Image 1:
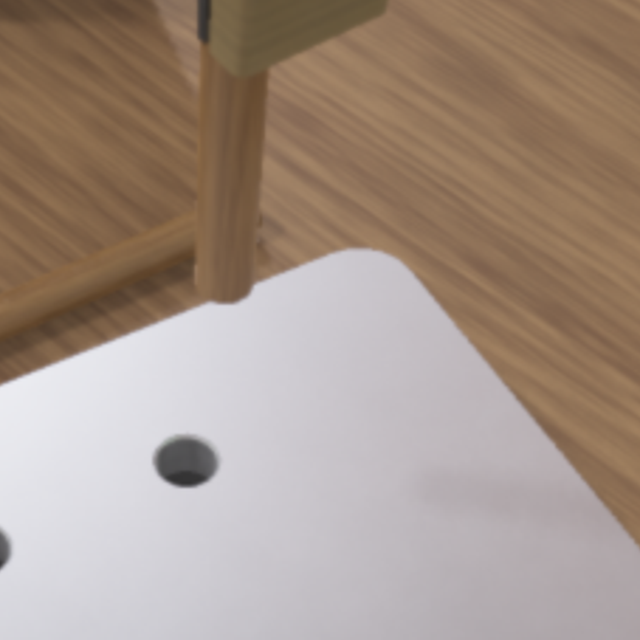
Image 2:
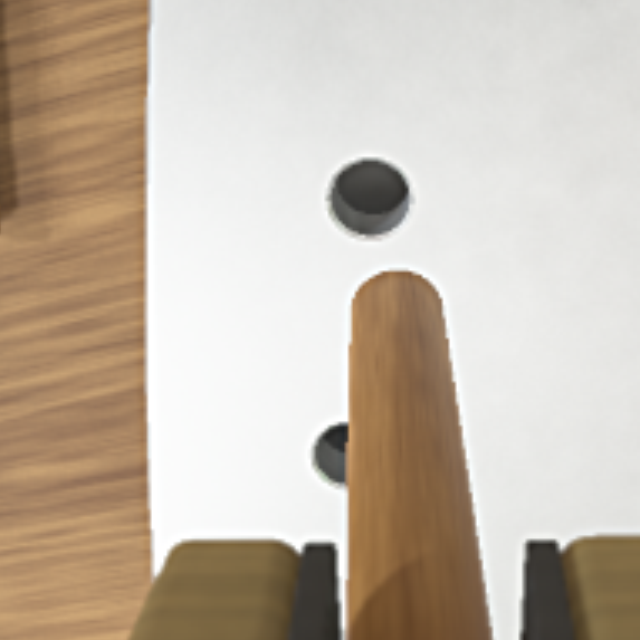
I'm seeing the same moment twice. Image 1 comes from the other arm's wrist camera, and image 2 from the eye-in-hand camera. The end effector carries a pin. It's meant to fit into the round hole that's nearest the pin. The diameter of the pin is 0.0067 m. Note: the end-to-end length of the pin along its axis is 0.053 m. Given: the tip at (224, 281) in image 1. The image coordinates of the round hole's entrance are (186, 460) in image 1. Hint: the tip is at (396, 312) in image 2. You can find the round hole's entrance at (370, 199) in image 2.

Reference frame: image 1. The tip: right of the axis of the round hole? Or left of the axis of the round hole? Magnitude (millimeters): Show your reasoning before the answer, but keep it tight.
Tip at (224, 281), round hole at (186, 460)
Gap along the axis ≈ 35.3 mm
Pushed straight in, it lands at (216, 470)
Its miss has a component of 30.3 px right
Scale that way ≈ 7.74 px/mm
Offset = 30.3 / 7.74 = 3.9 mm
So: Right, 3.9 mm

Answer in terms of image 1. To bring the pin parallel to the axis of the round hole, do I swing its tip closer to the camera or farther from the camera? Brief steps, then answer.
If it were straight, the pin would be seen about 43° from end-on
It's seen about 40° from end-on
Its back end leans 43 - 40 = 3° closer to the camera, so its tip points farther from the camera
So: Closer

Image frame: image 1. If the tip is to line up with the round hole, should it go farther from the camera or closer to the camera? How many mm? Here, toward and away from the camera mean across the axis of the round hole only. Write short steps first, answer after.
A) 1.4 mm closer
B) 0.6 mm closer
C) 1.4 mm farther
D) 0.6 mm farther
Image 1: tip at (224, 281), round hole at (186, 460)
Image 2: tip at (396, 312), round hole at (370, 199)
Let g be the gap along the axis, d the offset away from image 1's camera, and s the offset to the right in image 1
s ≈ 3.9 mm
In image 1 it looks 20.0 mm out along the axis: 0.6 g + 0.8 d - 0.01 s = 20.0
In image 2 it looks 3.0 mm across the axis (right is positive): -0.9 d + 0.44 s = 3.0
Solving: g = 35.3 mm, d = -1.4 mm
So: C
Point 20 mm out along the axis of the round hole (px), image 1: (188, 359)
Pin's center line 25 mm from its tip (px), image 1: (232, 118)
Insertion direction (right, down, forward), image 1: [0.00, 0.55, 0.83]
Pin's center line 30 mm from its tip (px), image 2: (414, 568)
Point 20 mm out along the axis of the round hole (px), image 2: (359, 269)
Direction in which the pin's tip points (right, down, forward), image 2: [-0.05, -0.56, 0.83]
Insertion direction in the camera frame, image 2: [-0.01, -0.53, 0.85]
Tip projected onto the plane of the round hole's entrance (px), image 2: (404, 177)
